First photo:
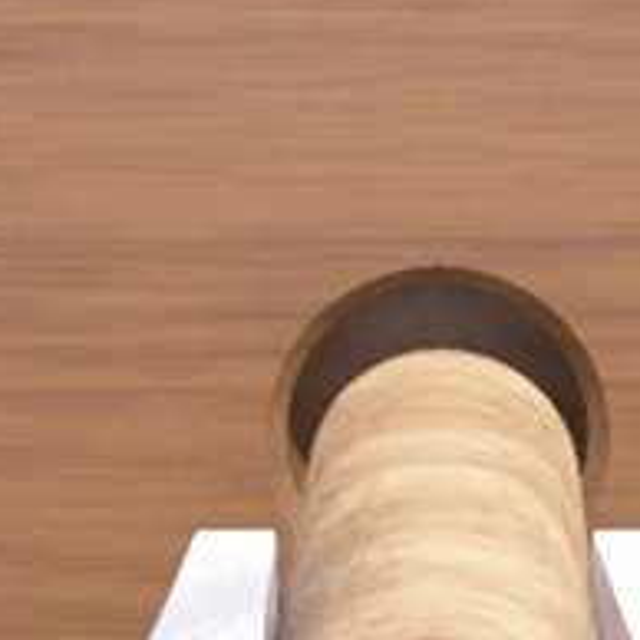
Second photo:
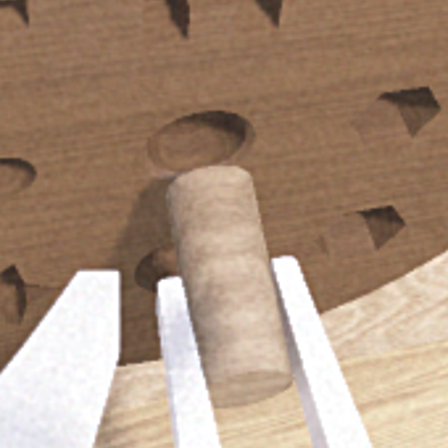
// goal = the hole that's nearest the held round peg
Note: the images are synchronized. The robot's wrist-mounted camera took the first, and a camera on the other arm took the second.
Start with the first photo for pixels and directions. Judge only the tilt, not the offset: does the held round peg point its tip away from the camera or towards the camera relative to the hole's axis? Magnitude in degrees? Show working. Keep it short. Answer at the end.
If it were straight, the held round peg would be seen about 17° from end-on
It's seen about 22° from end-on
Its rear end leans 22 - 17 = 5° away from the camera, so its tip points towards the camera
=> 5° towards

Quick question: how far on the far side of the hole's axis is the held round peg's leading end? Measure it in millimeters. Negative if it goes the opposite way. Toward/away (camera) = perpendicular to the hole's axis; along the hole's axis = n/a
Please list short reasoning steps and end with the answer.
The first photo: tip at (443, 481), hole at (437, 438)
The second photo: tip at (209, 187), hole at (199, 147)
Let g be the gap along the axis, d the offset away from the first photo's camera, and s the offset to the right in the first photo
s ≈ -0.1 mm
In the first photo it looks 3.8 mm out along the axis: 0.28 g + 0.96 d = 3.8
In the second photo it looks 11.9 mm out along the axis: 0.83 g + 0.55 d + 0.04 s = 11.9
Solving: g = 14.5 mm, d = -0.3 mm
=> -0.3

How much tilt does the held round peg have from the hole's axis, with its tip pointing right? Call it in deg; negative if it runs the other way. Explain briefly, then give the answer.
Tip at (443, 481)
30 mm back along its center line: (438, 630)
If it were straight, that would be at (460, 598)
The difference has a component of 25.9 px left
At about 12.69 px/mm, that's 25.9 / 12.69 = 2.0 mm
Its rear end leans asin(2.0 / 30) = 4° that way, so its tip points right
=> +4
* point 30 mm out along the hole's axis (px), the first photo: (452, 539)
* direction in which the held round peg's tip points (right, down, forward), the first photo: [0.06, -0.09, 0.99]
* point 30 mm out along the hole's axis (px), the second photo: (222, 235)
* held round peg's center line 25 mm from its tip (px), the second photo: (224, 269)
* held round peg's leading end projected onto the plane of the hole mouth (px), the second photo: (198, 147)
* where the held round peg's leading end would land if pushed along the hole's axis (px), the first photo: (436, 437)

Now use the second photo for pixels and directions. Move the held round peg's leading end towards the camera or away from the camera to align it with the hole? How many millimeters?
0.2 mm away
